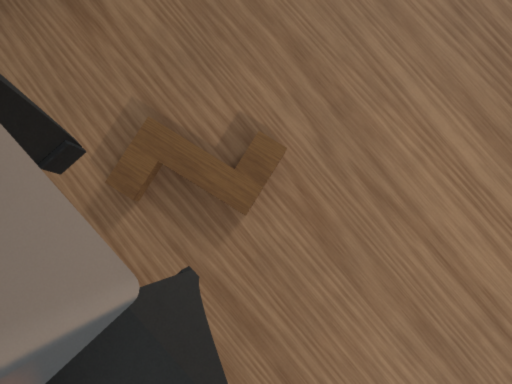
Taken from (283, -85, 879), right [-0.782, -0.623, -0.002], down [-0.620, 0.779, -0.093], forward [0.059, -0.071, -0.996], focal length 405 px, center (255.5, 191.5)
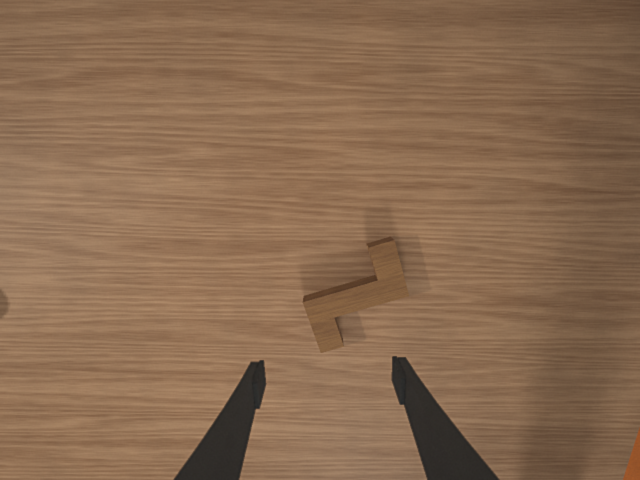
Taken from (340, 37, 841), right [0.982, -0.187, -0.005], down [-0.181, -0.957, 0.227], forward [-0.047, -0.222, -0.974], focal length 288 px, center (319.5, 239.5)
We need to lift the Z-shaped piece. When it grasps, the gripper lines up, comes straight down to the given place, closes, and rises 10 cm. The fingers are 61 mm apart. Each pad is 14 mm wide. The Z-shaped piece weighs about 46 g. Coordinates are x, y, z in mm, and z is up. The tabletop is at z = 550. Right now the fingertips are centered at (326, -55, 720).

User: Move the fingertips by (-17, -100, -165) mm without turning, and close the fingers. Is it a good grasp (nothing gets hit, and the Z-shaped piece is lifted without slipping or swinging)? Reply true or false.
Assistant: false

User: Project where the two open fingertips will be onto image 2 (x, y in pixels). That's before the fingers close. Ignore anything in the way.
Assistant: (299, 351) and (353, 349)

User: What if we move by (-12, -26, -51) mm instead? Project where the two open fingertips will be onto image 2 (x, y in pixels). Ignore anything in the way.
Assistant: (271, 356) and (361, 353)

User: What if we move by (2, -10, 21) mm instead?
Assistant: (266, 425) and (412, 421)

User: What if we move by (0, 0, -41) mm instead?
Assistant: (277, 327) and (375, 324)

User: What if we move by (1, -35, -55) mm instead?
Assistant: (293, 361) and (380, 358)
